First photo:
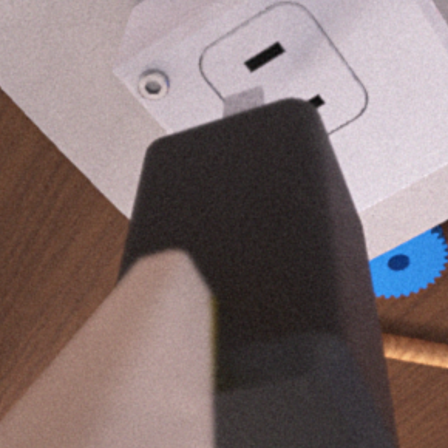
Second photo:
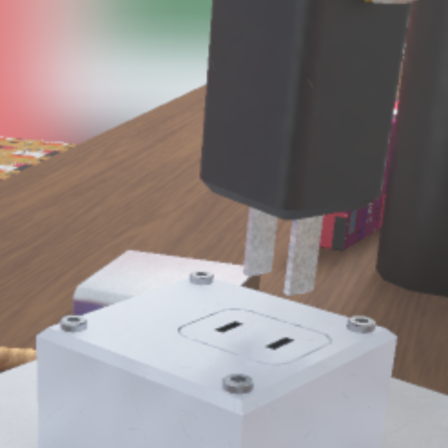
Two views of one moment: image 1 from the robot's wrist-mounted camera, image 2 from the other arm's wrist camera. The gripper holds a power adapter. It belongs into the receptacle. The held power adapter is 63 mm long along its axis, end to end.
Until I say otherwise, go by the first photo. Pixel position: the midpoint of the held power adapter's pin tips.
[258, 125]
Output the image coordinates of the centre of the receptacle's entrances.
[285, 83]
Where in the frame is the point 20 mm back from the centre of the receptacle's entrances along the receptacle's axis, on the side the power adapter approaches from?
[291, 149]
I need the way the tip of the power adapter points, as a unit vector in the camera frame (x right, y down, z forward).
[0.01, -0.44, 0.90]
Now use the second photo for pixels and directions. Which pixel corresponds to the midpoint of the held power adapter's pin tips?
[277, 283]
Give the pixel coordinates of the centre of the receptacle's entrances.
[253, 335]
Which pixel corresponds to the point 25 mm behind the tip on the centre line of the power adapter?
[291, 157]
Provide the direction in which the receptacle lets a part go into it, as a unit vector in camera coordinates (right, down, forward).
[0.00, 0.89, 0.46]
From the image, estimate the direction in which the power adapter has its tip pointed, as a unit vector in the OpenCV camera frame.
[-0.02, 0.88, 0.47]
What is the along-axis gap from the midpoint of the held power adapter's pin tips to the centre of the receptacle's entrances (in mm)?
10.0
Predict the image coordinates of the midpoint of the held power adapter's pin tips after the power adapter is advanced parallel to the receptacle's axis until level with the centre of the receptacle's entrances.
[273, 329]
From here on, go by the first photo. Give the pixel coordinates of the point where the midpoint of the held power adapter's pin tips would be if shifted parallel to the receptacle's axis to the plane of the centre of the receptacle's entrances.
[257, 94]
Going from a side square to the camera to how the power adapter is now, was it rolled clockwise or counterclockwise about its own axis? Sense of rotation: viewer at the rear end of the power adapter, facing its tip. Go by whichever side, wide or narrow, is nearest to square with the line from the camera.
Counterclockwise
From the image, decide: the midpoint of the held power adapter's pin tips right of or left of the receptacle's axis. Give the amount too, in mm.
5.0 mm left
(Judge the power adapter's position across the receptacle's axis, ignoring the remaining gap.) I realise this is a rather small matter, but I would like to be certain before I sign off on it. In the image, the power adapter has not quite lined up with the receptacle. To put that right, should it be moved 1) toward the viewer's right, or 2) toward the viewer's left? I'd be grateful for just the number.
1
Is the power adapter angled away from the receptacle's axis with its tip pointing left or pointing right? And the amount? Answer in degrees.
1 degree right
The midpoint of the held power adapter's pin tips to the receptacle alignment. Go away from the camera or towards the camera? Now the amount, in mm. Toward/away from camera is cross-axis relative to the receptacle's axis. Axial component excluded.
1.9 mm towards
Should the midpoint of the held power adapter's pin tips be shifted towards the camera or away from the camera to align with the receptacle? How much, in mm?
1.9 mm towards
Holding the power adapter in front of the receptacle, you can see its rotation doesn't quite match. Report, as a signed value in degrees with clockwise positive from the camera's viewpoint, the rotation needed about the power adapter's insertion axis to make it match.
-14 degrees
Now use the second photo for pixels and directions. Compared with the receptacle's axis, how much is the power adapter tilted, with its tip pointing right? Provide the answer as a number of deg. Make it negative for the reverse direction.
-1
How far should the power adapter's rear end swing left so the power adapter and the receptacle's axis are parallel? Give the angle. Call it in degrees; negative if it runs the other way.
1
